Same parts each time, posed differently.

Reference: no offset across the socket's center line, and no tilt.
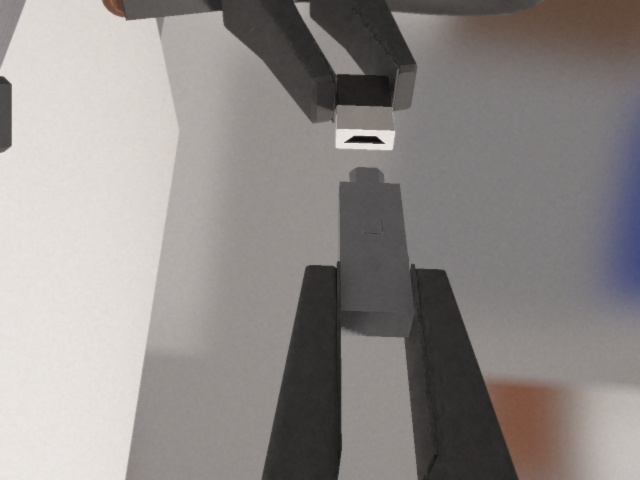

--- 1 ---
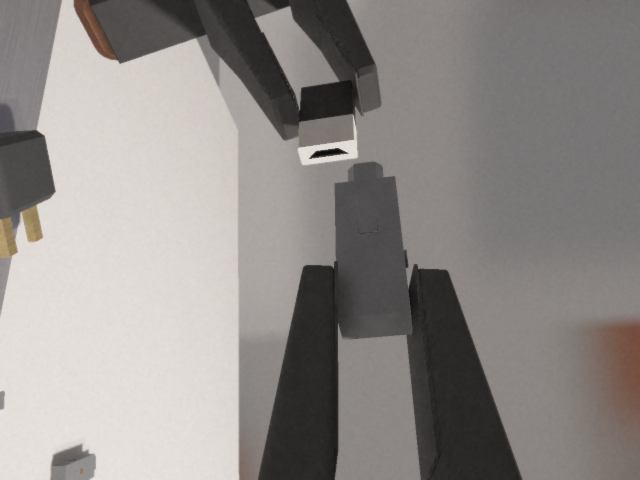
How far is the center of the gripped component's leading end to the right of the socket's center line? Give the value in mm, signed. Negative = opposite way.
8

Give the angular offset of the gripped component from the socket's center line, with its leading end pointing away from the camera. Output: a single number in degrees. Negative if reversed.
0.4

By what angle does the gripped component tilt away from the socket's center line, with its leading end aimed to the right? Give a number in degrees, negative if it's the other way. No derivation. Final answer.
-0.3

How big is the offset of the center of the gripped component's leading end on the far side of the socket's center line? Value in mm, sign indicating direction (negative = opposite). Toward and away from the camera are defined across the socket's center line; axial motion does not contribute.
-4

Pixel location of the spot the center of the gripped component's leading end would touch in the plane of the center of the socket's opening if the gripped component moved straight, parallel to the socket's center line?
[363, 136]

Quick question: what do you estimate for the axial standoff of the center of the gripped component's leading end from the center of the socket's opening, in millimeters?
9

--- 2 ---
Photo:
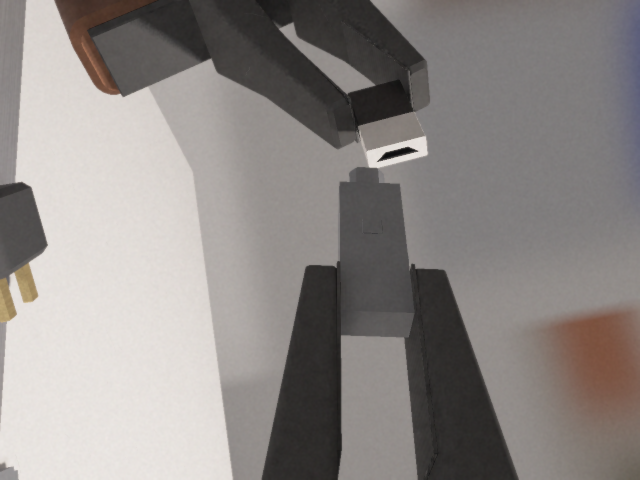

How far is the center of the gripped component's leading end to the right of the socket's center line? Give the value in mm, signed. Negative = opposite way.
-7

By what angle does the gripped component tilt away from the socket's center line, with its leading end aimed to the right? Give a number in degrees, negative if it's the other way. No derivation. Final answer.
9.0

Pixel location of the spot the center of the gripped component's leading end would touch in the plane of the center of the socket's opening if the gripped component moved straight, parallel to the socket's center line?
[364, 160]

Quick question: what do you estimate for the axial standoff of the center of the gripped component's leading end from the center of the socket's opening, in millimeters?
3

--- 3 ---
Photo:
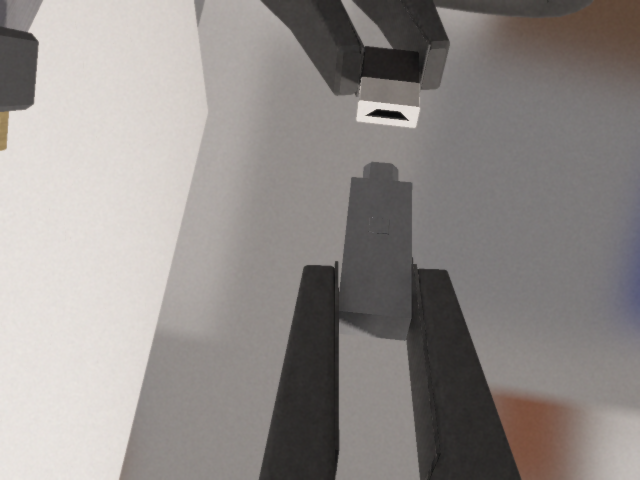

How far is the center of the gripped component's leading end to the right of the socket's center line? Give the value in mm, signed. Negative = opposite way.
-1

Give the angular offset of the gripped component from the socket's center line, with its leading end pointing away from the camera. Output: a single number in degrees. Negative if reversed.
-2.5

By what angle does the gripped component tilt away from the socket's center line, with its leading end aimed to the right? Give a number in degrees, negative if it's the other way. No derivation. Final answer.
0.2

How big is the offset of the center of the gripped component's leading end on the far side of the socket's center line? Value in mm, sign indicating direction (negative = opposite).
6

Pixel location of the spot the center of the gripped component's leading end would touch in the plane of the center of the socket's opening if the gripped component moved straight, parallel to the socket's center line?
[383, 137]

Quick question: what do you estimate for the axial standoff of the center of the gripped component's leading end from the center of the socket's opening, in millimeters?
10

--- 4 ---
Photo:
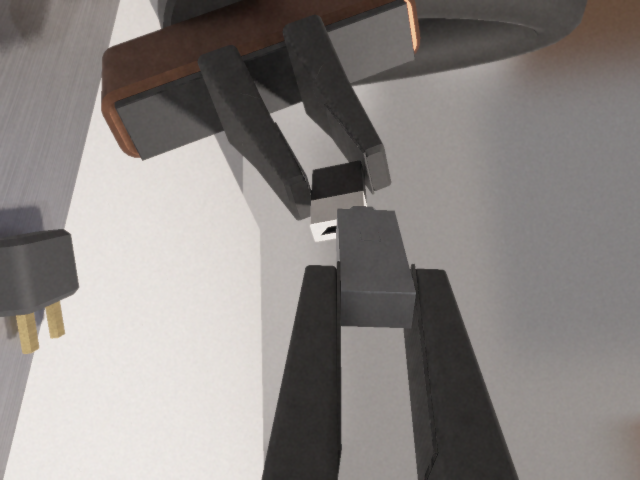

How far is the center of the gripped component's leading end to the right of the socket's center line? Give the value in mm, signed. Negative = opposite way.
6

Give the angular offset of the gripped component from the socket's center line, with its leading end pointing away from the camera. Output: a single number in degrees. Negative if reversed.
12.1

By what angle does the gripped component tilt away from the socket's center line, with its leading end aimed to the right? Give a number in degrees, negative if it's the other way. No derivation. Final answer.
-1.3

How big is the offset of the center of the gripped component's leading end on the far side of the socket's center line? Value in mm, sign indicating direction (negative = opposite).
-6

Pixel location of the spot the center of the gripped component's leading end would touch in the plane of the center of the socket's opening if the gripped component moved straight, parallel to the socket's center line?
[362, 207]

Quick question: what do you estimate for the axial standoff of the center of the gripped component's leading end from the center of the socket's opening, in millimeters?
0

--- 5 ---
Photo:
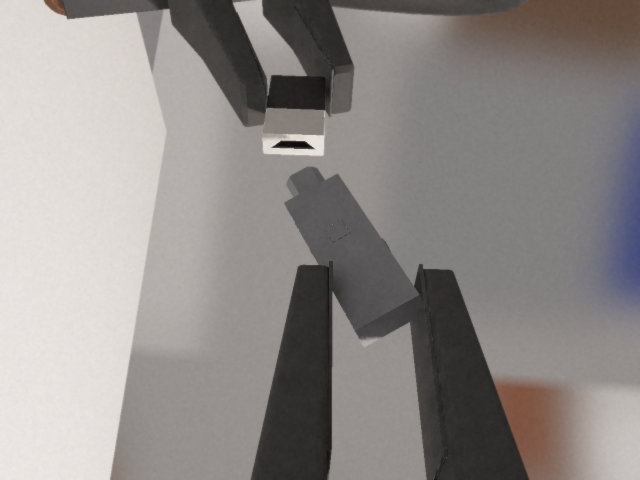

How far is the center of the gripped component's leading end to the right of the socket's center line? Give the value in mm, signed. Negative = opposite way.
2

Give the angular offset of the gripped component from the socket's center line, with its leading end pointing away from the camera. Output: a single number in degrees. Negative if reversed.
-0.1

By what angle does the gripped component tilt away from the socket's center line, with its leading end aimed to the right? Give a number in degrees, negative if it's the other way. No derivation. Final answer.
-24.9

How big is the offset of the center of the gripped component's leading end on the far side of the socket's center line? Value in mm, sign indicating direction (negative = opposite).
2

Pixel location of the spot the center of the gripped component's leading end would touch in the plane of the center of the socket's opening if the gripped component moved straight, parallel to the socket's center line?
[300, 153]

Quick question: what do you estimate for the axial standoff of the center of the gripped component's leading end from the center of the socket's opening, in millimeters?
6

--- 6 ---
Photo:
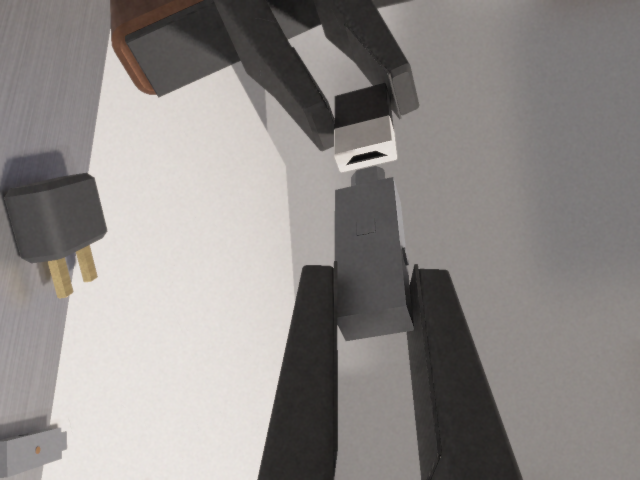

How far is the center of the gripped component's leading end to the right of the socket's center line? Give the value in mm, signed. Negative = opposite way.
0

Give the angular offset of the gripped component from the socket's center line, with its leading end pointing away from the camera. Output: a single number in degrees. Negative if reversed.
-0.1

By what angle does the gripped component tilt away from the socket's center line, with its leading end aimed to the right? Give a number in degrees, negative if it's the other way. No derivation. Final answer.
0.1

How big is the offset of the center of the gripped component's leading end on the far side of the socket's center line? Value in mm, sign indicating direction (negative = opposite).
0

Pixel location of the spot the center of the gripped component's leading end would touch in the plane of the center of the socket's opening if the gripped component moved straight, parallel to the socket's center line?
[366, 157]

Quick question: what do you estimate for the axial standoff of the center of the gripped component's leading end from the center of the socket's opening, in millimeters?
4

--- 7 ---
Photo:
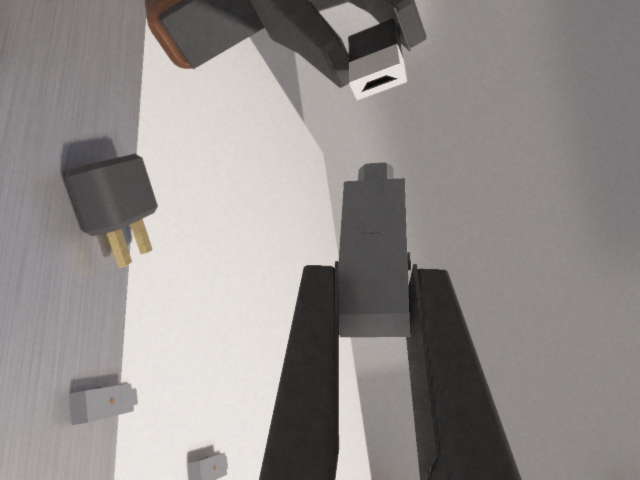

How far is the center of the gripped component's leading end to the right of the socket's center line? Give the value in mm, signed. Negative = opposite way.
-2

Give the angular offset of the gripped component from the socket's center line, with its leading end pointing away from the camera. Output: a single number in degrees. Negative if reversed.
-2.0

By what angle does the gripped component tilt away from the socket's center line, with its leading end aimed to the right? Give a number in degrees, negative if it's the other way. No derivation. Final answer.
3.4

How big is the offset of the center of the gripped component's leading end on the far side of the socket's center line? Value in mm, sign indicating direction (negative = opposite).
2

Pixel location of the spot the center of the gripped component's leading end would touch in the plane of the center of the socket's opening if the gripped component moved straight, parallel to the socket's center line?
[370, 91]

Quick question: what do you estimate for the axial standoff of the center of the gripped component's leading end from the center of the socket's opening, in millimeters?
29
